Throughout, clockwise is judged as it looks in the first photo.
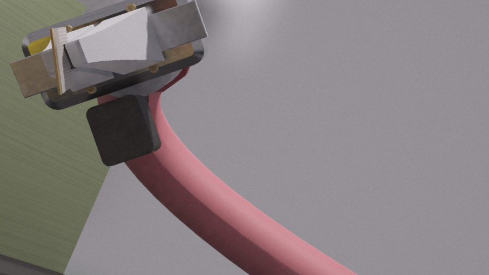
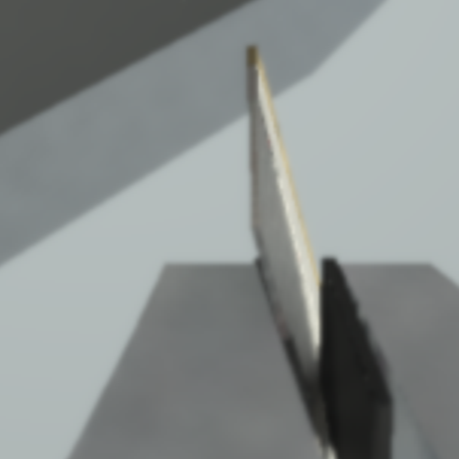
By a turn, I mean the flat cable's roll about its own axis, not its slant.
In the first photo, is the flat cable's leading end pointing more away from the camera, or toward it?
toward

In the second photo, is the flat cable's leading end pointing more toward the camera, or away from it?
away

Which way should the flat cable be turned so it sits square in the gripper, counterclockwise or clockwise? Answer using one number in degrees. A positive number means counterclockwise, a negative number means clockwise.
15.6

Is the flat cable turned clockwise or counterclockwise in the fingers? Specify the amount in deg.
15.6° clockwise
